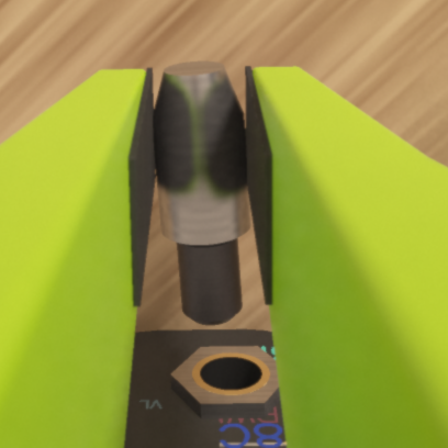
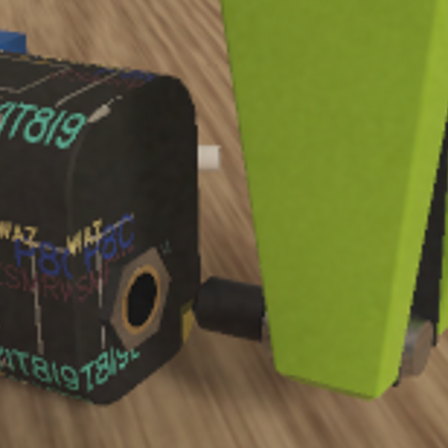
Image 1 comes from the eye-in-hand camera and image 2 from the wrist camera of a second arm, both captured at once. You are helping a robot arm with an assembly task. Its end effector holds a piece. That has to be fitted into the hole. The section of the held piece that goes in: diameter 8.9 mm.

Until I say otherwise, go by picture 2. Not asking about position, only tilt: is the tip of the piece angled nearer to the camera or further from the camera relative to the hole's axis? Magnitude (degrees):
Nearer, 2.9 deg
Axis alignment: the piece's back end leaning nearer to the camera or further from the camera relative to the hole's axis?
Further
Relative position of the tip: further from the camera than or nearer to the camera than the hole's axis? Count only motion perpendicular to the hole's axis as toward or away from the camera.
Further
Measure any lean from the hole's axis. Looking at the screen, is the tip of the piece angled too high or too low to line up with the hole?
Too low
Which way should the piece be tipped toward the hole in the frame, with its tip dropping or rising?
rising
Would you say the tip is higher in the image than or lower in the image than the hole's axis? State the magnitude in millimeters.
Higher, 2.1 mm
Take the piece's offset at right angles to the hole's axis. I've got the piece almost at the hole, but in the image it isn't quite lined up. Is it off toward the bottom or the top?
top
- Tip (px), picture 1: (212,315)
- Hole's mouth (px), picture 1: (230,373)
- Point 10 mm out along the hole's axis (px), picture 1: (230,312)
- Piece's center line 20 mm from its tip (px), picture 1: (203,186)
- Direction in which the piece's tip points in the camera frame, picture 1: [0.07, 0.97, 0.21]
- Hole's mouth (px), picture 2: (141,299)
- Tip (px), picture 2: (201,301)
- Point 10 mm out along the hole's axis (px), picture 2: (192,312)
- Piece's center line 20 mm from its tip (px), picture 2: (315,325)
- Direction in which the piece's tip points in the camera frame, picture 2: [-0.85, -0.21, 0.49]
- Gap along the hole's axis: 10.1 mm
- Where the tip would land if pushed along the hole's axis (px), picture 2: (149,288)
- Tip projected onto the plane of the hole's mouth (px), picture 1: (213,376)
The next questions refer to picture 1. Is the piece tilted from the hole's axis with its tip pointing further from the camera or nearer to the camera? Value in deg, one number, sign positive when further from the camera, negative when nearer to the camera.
-0.1
